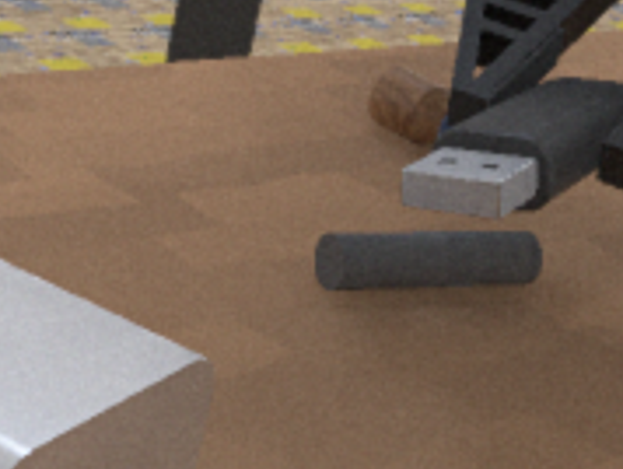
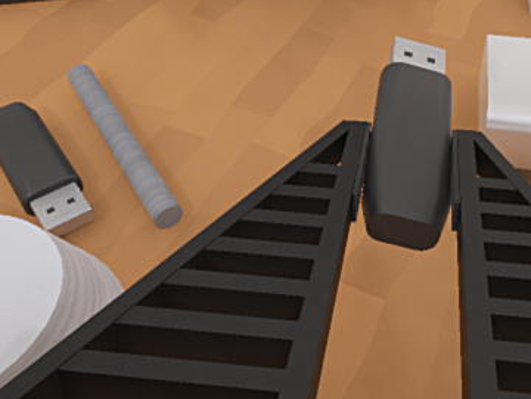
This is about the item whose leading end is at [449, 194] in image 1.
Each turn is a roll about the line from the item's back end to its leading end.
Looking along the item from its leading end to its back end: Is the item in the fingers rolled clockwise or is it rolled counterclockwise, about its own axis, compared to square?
Counterclockwise
